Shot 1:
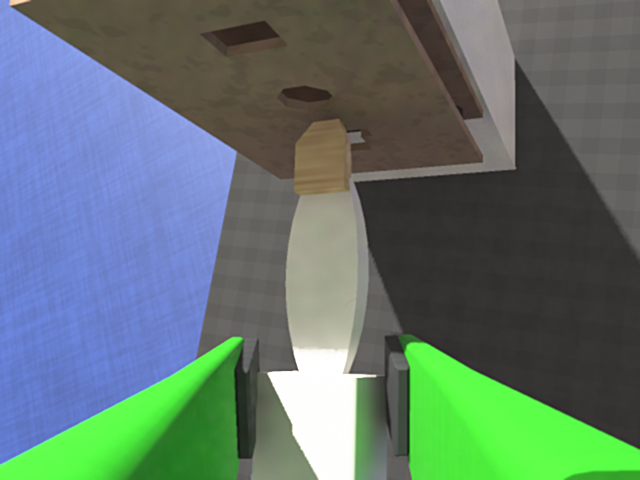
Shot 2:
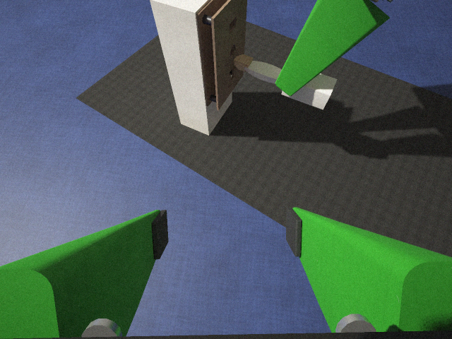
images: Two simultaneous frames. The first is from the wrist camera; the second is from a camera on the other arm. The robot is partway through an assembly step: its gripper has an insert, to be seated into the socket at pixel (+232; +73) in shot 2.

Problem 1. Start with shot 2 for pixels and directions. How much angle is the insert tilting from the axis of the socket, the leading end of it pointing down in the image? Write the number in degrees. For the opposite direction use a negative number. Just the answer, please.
-1

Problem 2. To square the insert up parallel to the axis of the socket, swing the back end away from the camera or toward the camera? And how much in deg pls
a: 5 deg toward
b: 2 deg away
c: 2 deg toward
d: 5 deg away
c

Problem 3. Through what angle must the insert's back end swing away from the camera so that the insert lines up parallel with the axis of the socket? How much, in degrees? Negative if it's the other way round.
-2

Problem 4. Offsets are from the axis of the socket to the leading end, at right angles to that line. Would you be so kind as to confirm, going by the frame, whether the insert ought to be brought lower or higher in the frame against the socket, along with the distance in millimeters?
Lower, 9.1 mm

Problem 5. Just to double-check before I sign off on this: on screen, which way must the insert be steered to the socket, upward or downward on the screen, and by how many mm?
Downward, 9.1 mm

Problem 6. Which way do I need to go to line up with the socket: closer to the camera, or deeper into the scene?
Deeper into the scene.

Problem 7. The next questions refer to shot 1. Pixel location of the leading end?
[331, 125]

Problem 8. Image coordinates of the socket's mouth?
[350, 141]

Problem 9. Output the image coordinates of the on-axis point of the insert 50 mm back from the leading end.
[322, 421]

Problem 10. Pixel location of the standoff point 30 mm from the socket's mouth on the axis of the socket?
[342, 296]

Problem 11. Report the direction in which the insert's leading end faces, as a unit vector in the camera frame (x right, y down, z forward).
[0.03, -0.98, 0.18]

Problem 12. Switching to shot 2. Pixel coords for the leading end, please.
[234, 61]

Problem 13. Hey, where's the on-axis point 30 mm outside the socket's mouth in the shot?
[267, 85]

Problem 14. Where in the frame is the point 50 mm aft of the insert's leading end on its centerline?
[297, 83]

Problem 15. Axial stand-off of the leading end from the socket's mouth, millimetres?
1.4 mm

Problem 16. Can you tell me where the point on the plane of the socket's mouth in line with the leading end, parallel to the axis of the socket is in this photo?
[233, 60]

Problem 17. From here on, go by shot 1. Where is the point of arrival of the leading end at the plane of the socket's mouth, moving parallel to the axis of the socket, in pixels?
[331, 117]

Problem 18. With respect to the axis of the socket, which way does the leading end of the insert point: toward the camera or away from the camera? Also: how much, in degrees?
Toward, 2 deg
